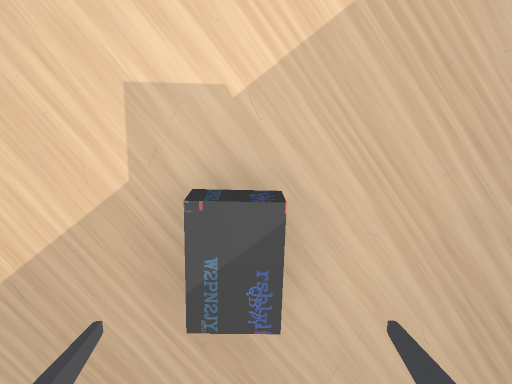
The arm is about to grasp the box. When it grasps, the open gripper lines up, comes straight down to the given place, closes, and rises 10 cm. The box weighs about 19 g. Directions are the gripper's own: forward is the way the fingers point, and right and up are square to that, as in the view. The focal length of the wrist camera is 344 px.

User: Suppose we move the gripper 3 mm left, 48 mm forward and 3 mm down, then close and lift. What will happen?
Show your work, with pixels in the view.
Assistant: Open fingertips: (137, 271) and (340, 272)
Their height above the table: 20 mm
Way in: clear.
The fingers overlap it by 5 mm from their tips.
Width at the pads: 45 mm
Once gripped, the pads press on it head-on.
Weight: about 19 g
Center of mass: (235, 260), 3 mm horizontally from the middle of where it's gripped
The pads can hold that.
Answer: It's held firmly, and lifts cleanly.
